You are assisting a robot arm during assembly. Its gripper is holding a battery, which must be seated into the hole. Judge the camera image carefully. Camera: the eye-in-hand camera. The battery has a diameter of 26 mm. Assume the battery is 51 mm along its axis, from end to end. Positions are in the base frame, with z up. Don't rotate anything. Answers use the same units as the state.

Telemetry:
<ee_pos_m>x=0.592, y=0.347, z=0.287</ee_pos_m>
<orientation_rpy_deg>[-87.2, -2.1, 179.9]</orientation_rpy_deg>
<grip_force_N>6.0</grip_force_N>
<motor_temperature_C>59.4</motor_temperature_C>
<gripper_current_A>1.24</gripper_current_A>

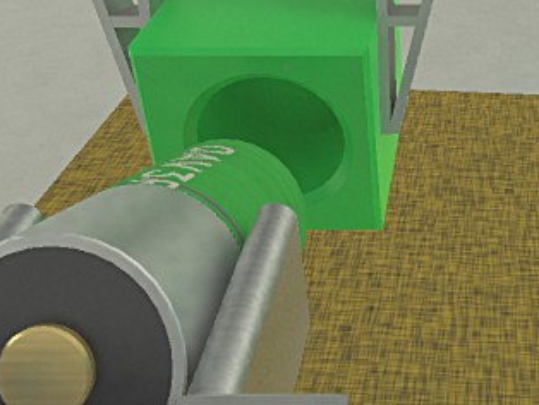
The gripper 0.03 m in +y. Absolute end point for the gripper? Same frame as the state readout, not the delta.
x=0.592, y=0.377, z=0.287
